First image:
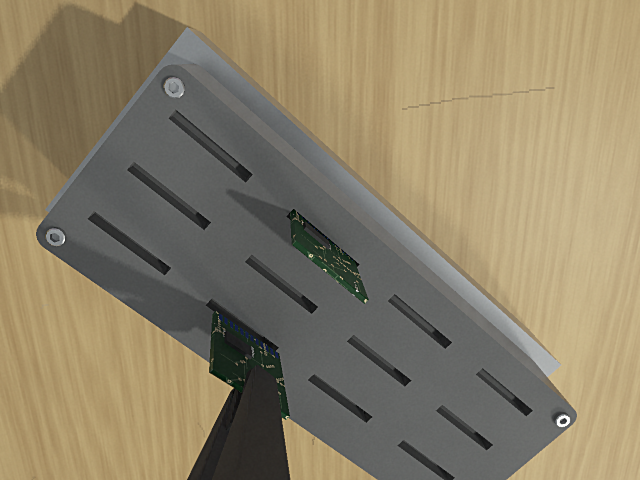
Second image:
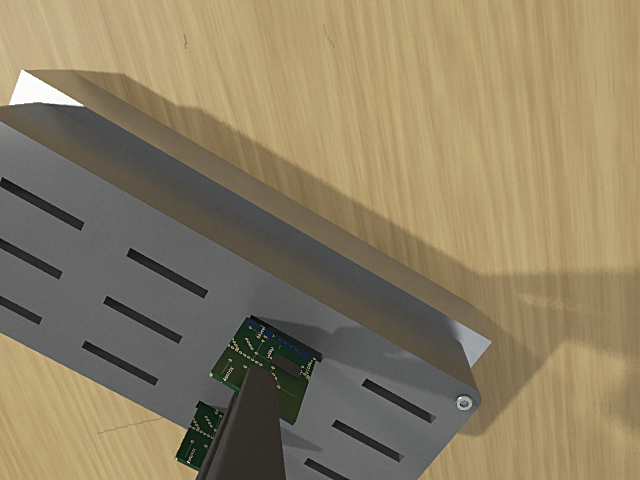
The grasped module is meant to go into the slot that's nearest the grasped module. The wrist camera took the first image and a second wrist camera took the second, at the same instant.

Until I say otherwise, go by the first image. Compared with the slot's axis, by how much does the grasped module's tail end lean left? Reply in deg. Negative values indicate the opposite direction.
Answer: -6

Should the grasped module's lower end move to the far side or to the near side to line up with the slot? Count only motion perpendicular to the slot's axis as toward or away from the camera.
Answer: Near side

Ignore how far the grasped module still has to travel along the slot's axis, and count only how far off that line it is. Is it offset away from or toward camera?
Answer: Away

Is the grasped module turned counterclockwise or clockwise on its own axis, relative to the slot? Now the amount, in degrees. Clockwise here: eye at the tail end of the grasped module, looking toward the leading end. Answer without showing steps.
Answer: 0 deg

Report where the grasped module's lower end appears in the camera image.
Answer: (246, 334)

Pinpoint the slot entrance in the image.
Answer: (242, 326)

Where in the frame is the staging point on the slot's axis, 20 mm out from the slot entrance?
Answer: (237, 361)

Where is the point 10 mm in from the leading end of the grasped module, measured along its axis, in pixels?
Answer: (247, 351)

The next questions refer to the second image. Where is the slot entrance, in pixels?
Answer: (286, 339)

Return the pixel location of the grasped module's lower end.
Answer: (280, 339)

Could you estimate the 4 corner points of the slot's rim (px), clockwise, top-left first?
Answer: (251, 314), (325, 355), (320, 363), (246, 322)

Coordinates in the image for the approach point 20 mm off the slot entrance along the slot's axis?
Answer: (276, 374)

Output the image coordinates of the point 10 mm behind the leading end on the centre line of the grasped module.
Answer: (272, 356)

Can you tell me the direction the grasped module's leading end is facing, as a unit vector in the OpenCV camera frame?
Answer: [0.17, -0.32, 0.93]

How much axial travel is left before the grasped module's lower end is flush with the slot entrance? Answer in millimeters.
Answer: 2 mm

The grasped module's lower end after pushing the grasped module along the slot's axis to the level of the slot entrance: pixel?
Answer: (281, 335)

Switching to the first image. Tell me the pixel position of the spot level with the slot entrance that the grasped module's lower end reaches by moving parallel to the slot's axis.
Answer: (247, 330)

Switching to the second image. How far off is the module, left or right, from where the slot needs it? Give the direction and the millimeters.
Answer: 2 mm left

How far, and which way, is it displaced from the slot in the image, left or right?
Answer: 2 mm left
